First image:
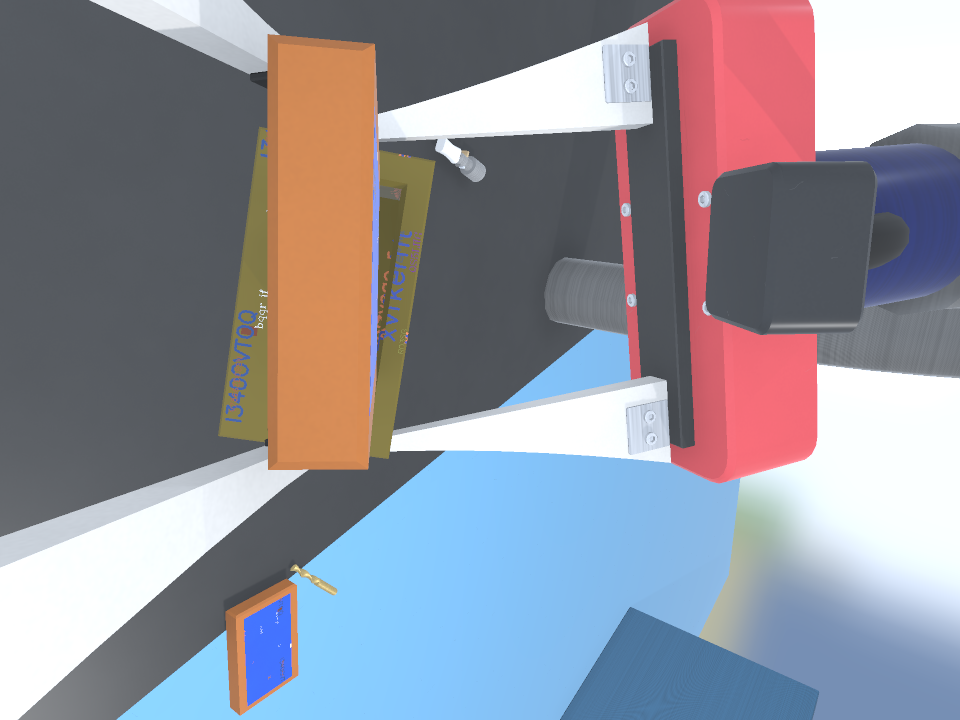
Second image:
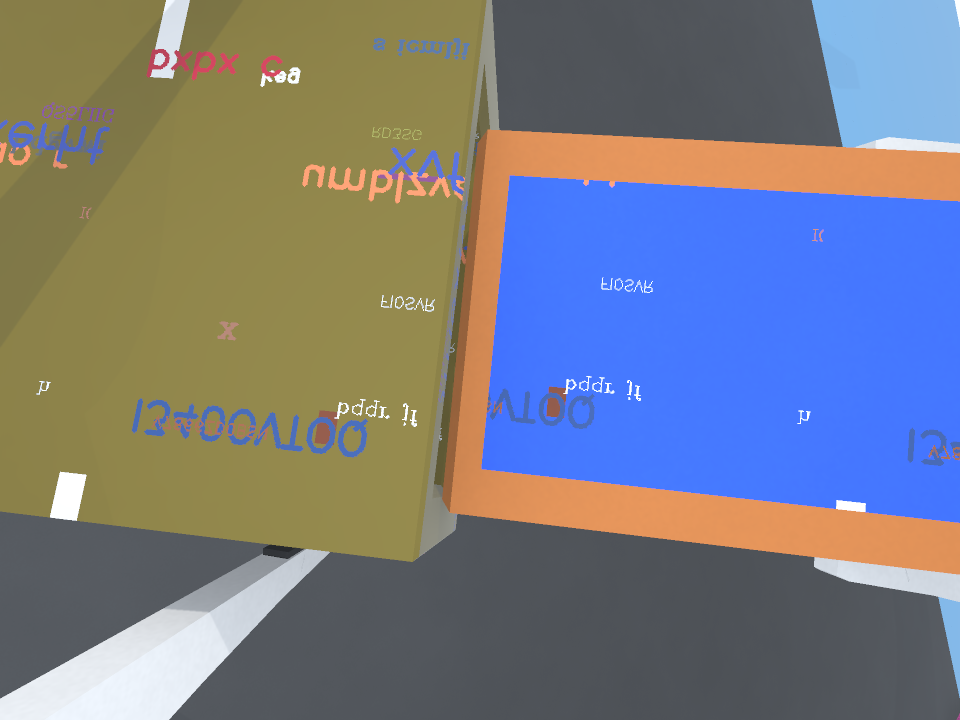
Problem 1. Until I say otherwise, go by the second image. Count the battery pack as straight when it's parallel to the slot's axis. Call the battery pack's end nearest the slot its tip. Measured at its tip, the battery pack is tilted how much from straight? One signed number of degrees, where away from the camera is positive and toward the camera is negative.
+2°
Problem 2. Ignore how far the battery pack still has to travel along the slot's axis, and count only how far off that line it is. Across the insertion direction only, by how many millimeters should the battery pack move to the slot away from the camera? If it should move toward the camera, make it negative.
+1 mm
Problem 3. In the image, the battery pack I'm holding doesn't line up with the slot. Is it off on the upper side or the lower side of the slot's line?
lower
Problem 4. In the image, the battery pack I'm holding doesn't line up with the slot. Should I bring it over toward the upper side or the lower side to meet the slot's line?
upper
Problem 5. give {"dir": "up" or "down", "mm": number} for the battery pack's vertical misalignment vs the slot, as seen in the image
{"dir": "down", "mm": 5}
